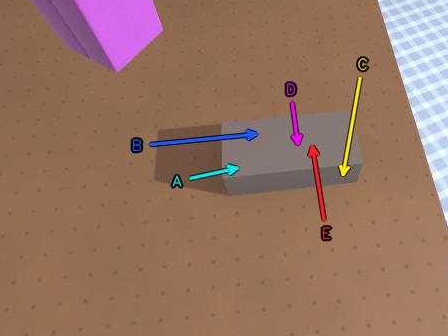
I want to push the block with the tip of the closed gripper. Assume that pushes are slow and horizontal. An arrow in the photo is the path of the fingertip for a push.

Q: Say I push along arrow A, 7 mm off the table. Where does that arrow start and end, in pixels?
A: From (190, 178) to (236, 168)

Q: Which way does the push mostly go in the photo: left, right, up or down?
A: right

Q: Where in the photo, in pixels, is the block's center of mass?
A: (290, 153)

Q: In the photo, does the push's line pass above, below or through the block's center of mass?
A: Through it

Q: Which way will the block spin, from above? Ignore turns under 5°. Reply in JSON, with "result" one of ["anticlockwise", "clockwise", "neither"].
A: {"result": "neither"}
